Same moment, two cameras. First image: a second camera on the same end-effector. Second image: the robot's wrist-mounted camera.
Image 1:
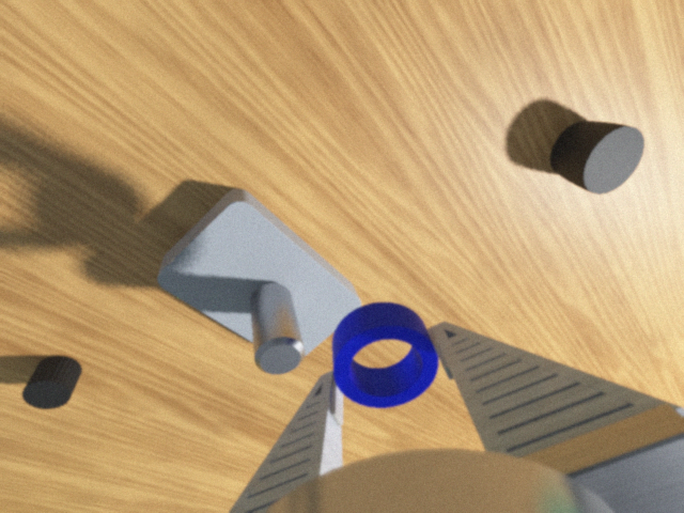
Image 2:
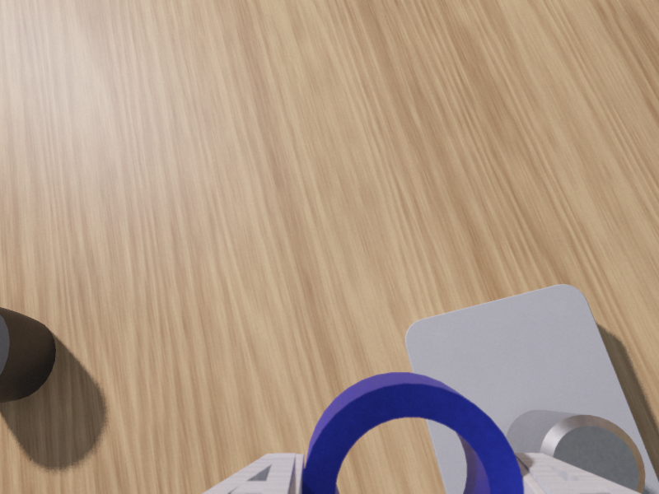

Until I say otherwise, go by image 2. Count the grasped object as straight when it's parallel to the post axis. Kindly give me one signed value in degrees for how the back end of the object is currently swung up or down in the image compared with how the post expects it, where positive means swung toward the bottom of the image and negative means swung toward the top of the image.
+10°
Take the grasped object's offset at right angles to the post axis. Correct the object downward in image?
Yes
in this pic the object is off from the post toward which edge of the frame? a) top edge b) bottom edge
a
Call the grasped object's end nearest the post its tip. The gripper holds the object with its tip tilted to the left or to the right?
The tip is tilted to the left.
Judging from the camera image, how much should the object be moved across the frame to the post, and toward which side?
37 mm toward the right
